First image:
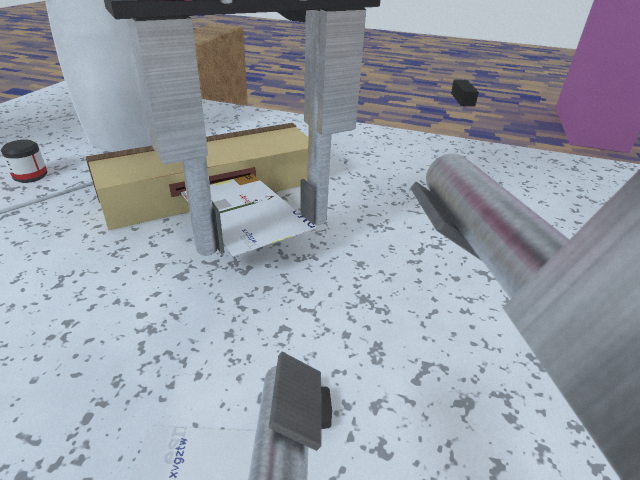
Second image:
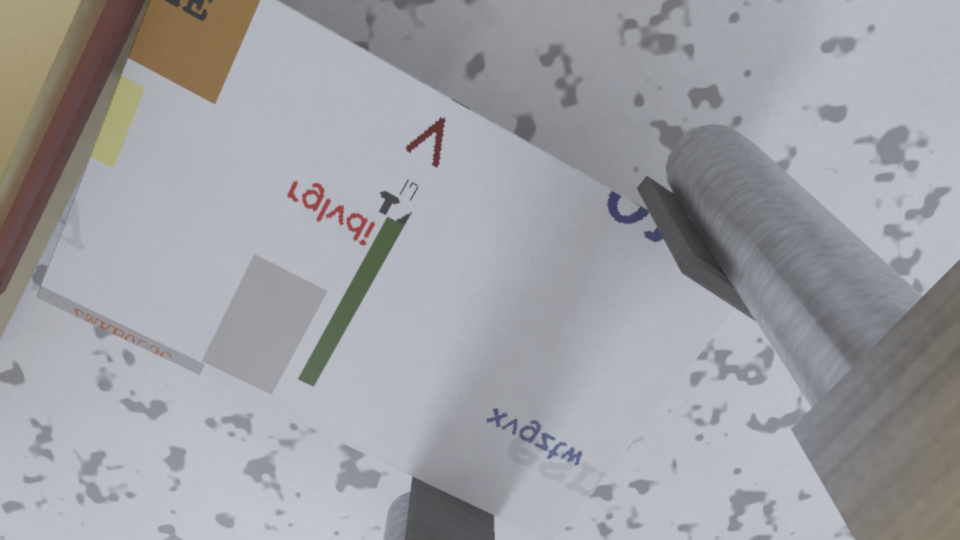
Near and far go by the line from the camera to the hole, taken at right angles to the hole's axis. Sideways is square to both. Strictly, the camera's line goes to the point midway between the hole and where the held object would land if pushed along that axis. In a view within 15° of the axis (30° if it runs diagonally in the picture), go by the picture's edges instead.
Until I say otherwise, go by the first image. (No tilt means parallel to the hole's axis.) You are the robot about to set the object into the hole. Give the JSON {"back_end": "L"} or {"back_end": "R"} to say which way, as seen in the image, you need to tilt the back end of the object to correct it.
{"back_end": "L"}
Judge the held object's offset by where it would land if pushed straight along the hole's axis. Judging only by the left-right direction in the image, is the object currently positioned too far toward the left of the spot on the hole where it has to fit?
No
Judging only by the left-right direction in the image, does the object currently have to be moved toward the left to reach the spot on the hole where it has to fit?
Yes
